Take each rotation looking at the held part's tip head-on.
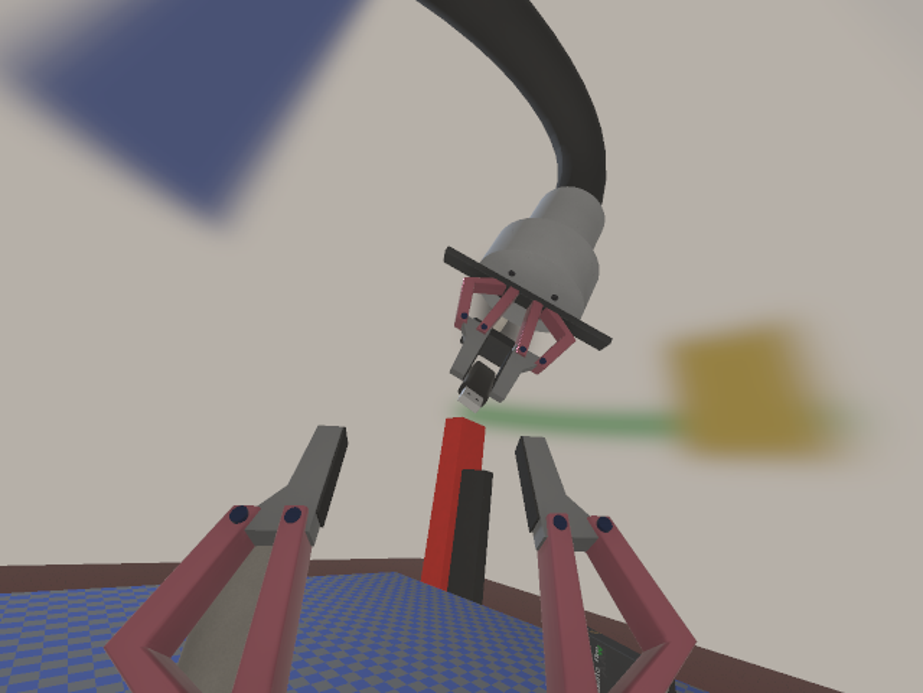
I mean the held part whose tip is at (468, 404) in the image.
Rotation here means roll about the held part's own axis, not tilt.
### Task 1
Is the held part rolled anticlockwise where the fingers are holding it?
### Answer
no

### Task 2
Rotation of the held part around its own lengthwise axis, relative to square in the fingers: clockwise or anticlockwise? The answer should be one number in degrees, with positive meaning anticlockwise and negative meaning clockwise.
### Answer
-6

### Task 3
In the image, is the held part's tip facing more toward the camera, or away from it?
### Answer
toward
